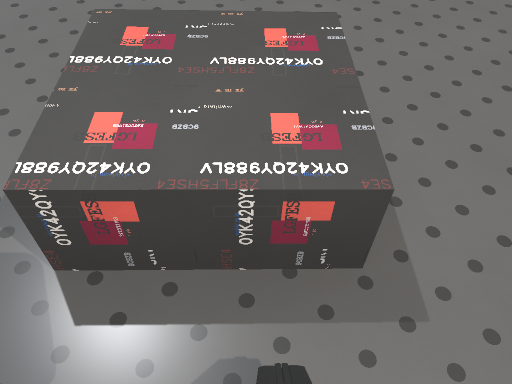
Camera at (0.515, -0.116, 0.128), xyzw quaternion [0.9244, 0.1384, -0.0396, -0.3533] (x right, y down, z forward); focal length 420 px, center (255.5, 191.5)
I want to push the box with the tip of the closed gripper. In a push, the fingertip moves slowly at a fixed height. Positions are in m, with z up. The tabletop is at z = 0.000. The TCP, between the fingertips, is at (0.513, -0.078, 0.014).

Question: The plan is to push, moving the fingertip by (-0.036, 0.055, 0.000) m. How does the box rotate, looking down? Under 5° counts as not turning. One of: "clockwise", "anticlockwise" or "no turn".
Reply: no turn

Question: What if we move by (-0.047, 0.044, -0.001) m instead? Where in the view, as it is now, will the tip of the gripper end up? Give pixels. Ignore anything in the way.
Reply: (181, 210)
